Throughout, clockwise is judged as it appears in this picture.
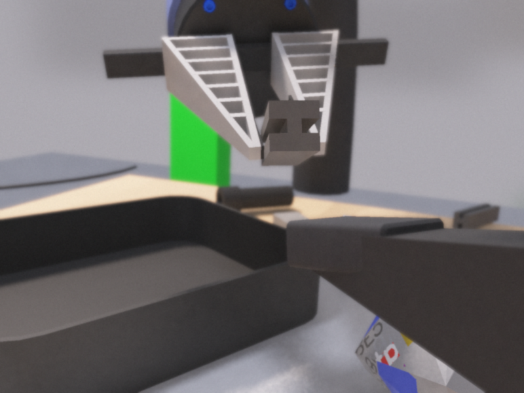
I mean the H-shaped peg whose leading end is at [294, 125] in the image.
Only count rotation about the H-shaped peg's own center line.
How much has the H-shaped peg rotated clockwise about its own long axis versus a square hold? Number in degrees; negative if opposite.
4

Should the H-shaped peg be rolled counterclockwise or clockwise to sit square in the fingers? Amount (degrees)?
counterclockwise, 4°
